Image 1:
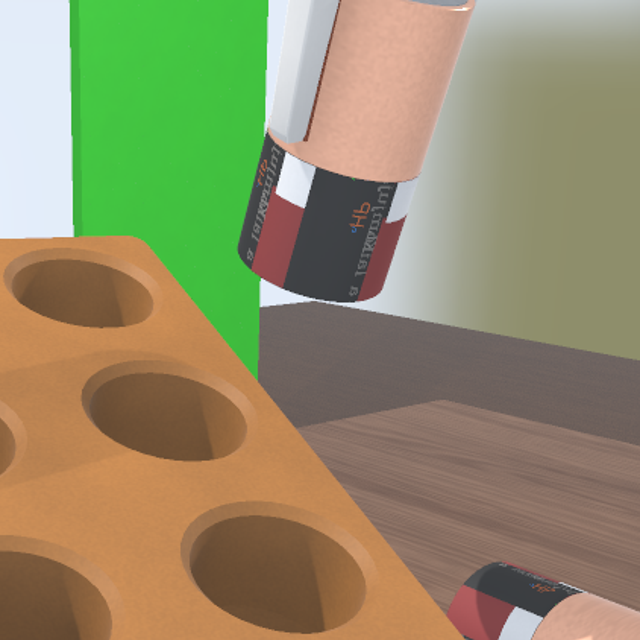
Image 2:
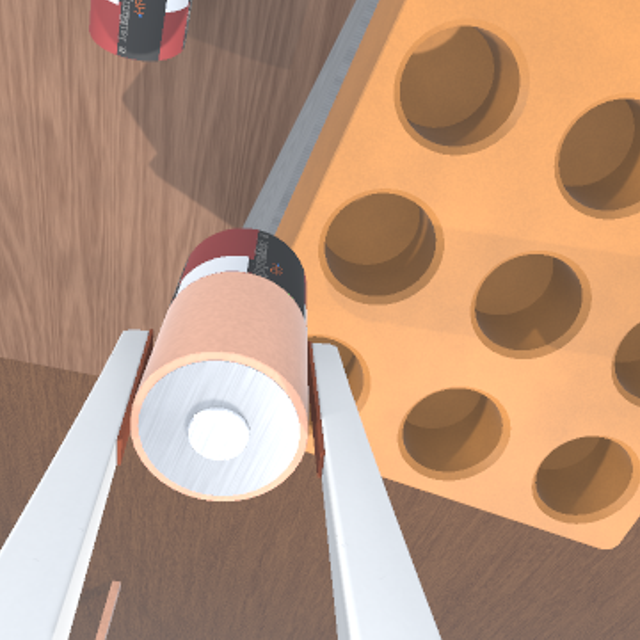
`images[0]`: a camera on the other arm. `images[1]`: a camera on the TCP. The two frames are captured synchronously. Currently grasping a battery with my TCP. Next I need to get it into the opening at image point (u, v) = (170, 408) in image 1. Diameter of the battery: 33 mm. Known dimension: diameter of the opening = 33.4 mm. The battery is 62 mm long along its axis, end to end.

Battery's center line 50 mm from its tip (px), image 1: (377, 35)

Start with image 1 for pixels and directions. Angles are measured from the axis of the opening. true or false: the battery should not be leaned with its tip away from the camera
false
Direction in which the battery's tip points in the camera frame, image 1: [-0.23, 0.78, 0.58]

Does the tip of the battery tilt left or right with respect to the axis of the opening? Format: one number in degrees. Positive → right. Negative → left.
-2

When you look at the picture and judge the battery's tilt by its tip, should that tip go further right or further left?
The tip should go further right.

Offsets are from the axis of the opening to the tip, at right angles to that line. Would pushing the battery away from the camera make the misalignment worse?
Yes

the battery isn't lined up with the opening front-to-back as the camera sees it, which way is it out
back, away from the camera
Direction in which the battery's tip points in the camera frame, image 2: [0.02, -0.34, 0.94]
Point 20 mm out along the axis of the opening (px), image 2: (392, 277)
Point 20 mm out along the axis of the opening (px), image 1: (187, 324)
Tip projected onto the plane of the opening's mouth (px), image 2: (246, 251)
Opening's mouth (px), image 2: (381, 248)
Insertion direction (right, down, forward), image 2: [-0.03, -0.34, 0.94]
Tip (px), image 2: (244, 285)
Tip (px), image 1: (310, 266)
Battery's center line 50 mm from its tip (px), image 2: (225, 396)
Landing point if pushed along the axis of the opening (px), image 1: (287, 355)
